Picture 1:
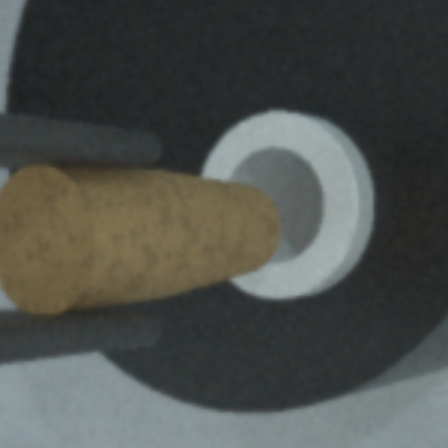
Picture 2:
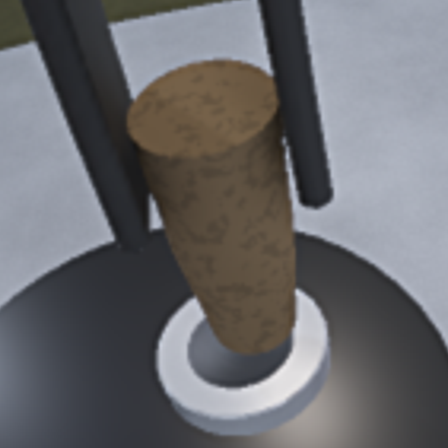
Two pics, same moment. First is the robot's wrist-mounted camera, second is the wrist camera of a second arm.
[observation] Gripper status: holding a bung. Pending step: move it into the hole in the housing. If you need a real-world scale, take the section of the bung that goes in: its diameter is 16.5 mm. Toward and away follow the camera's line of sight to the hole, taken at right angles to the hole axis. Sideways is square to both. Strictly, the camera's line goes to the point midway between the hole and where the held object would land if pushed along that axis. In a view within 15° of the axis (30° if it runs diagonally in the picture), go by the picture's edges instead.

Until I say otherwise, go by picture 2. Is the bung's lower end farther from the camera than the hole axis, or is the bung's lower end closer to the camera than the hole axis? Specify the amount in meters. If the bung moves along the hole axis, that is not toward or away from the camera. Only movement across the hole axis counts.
0.002 m closer
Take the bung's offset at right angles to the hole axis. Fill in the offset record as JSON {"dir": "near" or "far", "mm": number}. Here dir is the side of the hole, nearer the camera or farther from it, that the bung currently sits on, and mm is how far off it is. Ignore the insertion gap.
{"dir": "near", "mm": 2}
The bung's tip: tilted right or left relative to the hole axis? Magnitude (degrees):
1° left
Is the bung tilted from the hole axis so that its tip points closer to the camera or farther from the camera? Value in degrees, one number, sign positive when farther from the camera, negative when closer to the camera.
3
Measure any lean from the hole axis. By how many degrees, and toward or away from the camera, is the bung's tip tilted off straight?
3 degrees, away from the camera.
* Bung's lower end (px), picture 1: [242, 228]
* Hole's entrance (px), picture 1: [272, 205]
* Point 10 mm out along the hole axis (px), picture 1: [235, 205]
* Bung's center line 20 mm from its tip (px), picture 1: [153, 234]
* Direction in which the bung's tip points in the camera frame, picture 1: [0.64, -0.04, 0.77]
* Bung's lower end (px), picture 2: [254, 318]
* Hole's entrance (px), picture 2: [240, 343]
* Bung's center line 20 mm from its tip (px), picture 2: [231, 227]
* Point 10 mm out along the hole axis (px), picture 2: [226, 301]
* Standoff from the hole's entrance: 0.006 m
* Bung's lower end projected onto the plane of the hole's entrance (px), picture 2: [261, 344]
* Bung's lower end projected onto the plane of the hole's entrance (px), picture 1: [266, 228]
